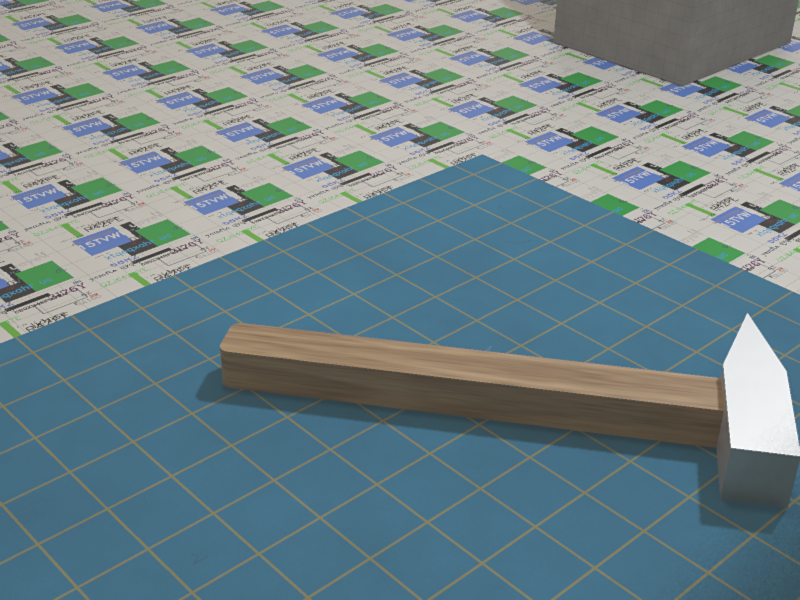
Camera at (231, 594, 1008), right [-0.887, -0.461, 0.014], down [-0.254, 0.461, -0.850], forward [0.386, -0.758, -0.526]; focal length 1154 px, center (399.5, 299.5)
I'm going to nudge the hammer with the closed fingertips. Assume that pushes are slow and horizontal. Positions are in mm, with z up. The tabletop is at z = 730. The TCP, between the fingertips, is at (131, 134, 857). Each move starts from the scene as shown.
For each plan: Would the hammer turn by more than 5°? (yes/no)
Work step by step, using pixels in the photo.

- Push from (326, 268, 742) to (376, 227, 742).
Center of mass: (715, 411)
Path: (569, 442) to (488, 349)
Looking along the push, its line passes 62 mm left of the center of mass.
Pushing on the left turns it clockwise.
Answer: yes

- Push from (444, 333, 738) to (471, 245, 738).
Center of mass: (715, 411)
Path: (201, 451) to (270, 319)
Looking along the push, its line passes 186 mm left of the center of mass.
Pushing on the left turns it clockwise.
Answer: yes

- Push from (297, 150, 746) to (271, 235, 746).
Center of mass: (715, 411)
Path: (727, 303) to (741, 427)
Looking along the push, its line passes 8 mm left of the center of mass.
Pushing on the left turns it clockwise.
Answer: yes
